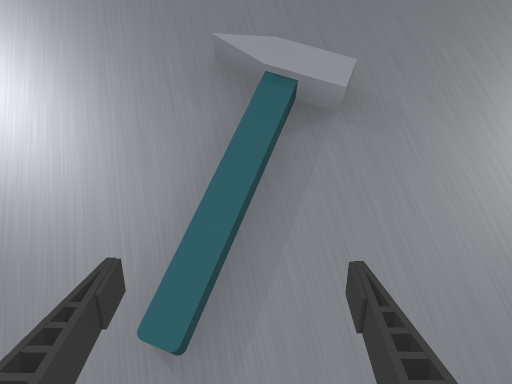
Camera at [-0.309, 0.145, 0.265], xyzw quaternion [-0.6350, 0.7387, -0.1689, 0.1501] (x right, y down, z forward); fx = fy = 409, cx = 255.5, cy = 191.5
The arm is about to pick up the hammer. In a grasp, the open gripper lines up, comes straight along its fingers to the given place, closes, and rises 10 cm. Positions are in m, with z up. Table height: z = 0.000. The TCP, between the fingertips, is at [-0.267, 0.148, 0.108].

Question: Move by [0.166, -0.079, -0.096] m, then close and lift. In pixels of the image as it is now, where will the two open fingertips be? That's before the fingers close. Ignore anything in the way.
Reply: [258, 86] and [369, 87]

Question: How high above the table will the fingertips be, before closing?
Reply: 0.012 m

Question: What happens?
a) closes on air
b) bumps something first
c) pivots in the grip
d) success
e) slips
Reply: b
